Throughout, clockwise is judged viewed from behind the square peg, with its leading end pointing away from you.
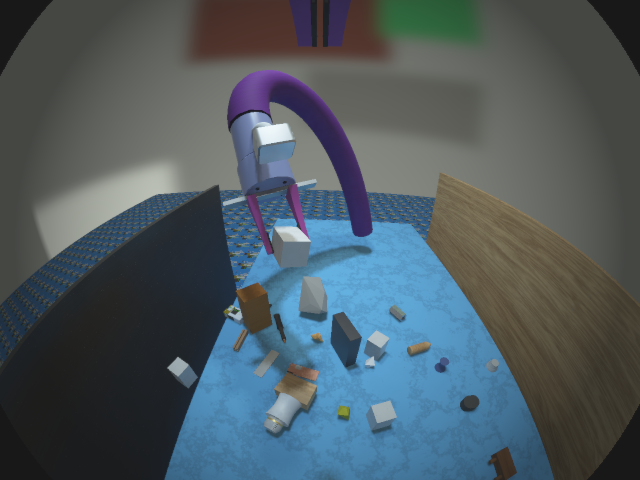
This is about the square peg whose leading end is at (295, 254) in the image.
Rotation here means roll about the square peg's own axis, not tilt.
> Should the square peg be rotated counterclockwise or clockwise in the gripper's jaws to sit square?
Clockwise
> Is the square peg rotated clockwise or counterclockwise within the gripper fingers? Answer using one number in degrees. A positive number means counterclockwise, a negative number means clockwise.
18.2
